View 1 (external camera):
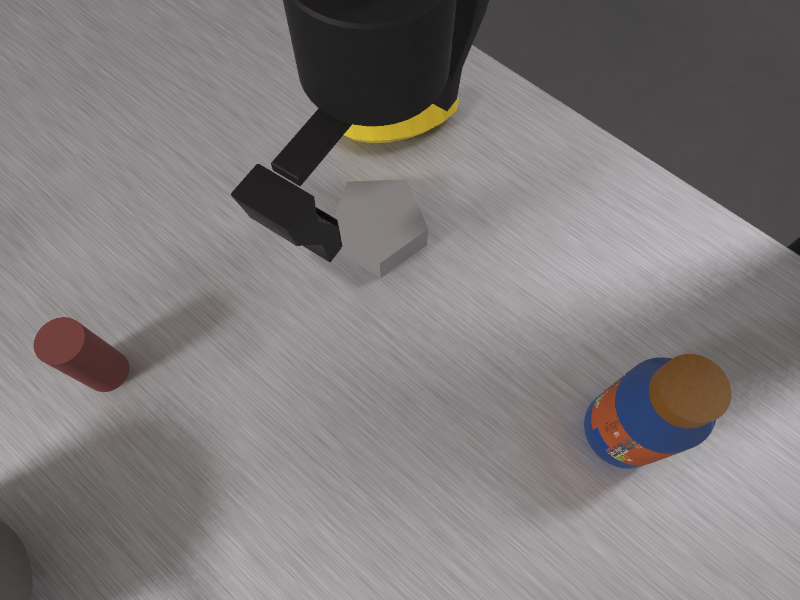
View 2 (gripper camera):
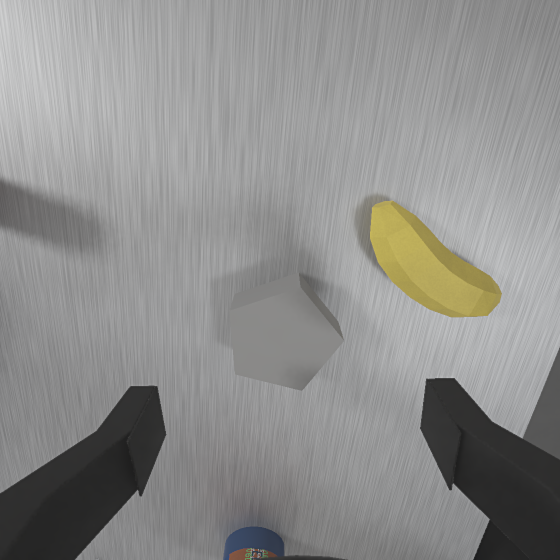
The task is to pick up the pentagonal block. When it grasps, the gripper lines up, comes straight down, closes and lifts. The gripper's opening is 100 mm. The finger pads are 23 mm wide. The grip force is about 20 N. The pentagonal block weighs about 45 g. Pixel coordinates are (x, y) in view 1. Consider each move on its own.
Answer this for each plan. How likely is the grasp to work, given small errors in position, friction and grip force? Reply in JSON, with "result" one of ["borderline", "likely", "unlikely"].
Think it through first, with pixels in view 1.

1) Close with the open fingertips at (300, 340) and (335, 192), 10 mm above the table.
Way in: a finger hits the pentagonal block at (346, 183).
Answer: {"result": "unlikely"}

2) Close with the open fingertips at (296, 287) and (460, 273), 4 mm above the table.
Way in: clear.
The fingers overlap it by 17 mm from their tips.
They meet a corner or a slope.
That's too steep for friction to hold.
Answer: {"result": "unlikely"}

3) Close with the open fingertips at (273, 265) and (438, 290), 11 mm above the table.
Way in: clear.
The fingers overlap it by 11 mm from their tips.
They only catch its edge, so the first finger pushes it aside.
Answer: {"result": "unlikely"}
